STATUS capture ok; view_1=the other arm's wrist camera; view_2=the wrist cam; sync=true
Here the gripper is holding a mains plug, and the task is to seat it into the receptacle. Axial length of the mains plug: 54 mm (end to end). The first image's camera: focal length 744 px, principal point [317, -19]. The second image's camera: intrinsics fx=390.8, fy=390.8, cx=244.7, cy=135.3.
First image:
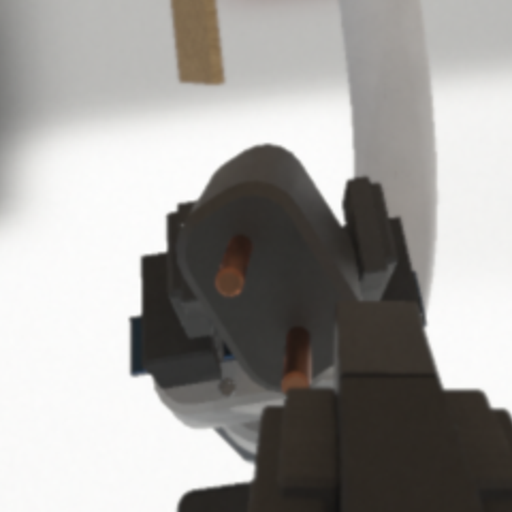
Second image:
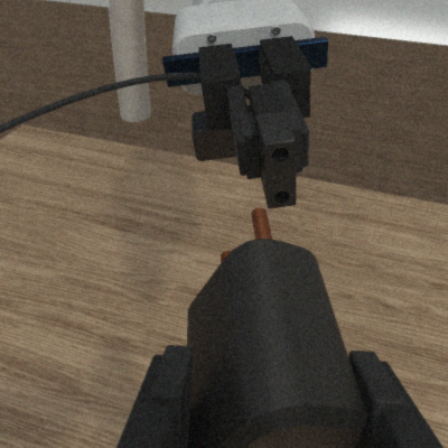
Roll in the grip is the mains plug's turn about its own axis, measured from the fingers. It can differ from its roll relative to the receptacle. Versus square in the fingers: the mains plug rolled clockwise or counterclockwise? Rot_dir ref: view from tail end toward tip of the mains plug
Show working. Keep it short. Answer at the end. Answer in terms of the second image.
Across its tip, its midline runs from [236, 232] to [248, 235]
Square in the fingers, that would run from [235, 234] to [249, 233]
So it's rolled about 27° clockwise
Answer: Clockwise
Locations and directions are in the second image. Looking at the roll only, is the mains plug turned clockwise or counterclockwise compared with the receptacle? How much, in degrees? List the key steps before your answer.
Across its tip, its midline runs from [236, 232] to [248, 235]
Matched to the receptacle, that would run from [235, 235] to [249, 232]
So it's rolled about 33° clockwise
Answer: Clockwise, 33 deg
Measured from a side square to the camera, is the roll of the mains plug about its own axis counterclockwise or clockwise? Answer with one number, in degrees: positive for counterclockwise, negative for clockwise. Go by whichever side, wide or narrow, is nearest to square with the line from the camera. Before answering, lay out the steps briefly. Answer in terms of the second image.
Across its tip, its midline runs from [236, 232] to [248, 235]
Square to the camera, that would run from [235, 235] to [249, 232]
So it's rolled about 34° clockwise
Answer: -34
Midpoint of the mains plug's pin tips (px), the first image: [262, 335]
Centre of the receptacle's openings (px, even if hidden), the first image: [375, 418]
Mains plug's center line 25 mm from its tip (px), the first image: [272, 273]
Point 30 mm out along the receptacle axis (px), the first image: [361, 313]
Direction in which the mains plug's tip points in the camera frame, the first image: [0.00, -0.01, -1.00]
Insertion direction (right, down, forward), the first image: [0.00, -0.01, -1.00]
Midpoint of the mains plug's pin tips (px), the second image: [242, 234]
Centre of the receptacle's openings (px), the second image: [281, 177]
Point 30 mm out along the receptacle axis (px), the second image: [302, 248]
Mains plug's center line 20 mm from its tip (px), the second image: [251, 296]
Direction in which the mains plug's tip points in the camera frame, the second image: [-0.12, -0.56, 0.82]
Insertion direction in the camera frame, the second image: [-0.12, -0.56, 0.82]
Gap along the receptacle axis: 21.9 mm
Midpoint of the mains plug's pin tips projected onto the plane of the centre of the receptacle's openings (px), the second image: [235, 183]
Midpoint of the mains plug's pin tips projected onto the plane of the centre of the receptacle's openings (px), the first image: [249, 417]
